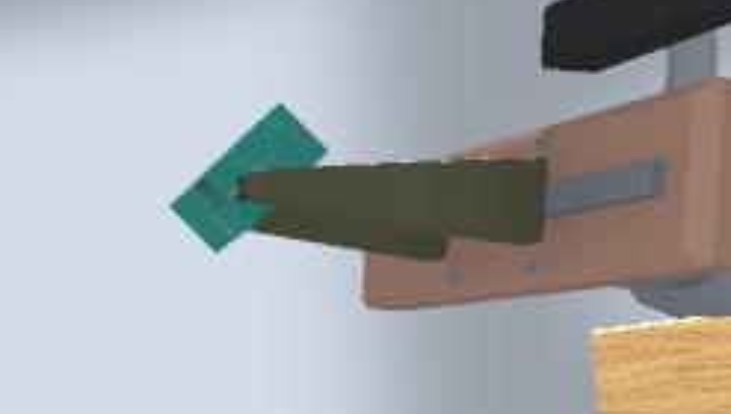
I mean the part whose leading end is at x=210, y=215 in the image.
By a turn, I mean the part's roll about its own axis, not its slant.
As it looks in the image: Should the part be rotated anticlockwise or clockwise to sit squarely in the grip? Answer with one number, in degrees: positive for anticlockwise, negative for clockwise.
-11.6

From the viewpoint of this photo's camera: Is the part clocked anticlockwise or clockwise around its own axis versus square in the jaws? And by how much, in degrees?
anticlockwise, 11.6 deg
